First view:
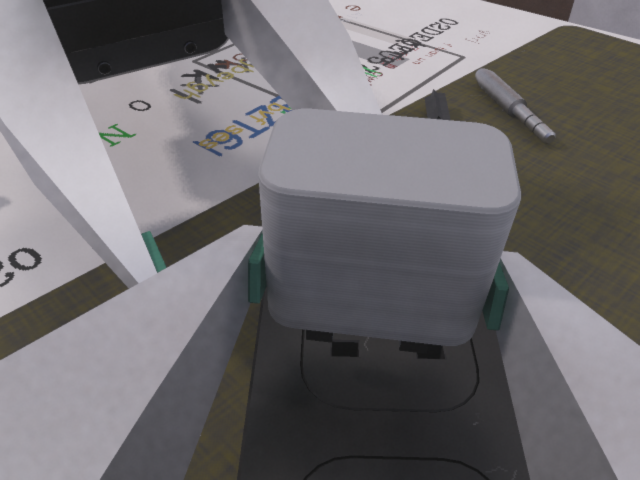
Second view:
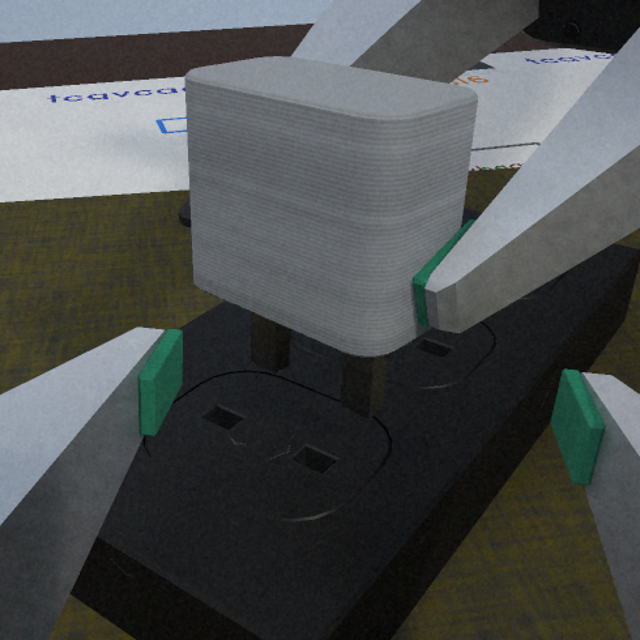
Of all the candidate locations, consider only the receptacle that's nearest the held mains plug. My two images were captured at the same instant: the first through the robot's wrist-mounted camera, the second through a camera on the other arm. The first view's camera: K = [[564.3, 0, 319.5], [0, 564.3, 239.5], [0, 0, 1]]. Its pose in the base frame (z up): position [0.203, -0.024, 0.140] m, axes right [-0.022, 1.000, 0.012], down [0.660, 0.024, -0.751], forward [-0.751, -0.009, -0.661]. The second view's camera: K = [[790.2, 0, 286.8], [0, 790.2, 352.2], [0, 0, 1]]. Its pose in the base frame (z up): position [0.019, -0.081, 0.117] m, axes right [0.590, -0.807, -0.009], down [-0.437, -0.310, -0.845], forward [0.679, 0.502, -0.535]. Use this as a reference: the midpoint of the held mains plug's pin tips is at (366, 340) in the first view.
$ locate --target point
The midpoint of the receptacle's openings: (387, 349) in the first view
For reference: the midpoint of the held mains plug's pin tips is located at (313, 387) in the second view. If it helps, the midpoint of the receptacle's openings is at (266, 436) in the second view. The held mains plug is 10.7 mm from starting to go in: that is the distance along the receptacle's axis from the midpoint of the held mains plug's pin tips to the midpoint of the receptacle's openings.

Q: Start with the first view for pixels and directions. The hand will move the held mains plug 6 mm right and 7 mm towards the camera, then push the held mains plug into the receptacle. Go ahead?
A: Not yet. That move goes the wrong way. Swing the held mains plug's top 3° away from the camera, pivoting on its bottom. Turn it 6° counterclockwise, as seen from its top. Move the held mains plug 6 mm right and 7 mm away from the camera. Then guide it straight in.
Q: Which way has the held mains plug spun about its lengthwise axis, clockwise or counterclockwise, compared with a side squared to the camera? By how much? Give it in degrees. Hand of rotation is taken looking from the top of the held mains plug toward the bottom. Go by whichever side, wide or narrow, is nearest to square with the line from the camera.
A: Counterclockwise, 2°
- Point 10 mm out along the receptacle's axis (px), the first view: (391, 324)
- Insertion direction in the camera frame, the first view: [-0.01, 0.75, 0.66]
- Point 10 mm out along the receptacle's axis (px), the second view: (265, 393)
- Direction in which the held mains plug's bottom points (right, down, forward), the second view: [-0.02, 0.87, 0.50]
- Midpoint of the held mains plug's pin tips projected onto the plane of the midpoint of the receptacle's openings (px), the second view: (313, 432)
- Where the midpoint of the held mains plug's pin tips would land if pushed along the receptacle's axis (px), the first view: (363, 368)
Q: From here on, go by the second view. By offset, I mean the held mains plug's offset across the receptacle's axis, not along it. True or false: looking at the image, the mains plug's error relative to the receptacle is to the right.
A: True
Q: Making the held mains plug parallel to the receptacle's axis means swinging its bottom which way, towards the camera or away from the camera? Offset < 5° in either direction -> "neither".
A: neither
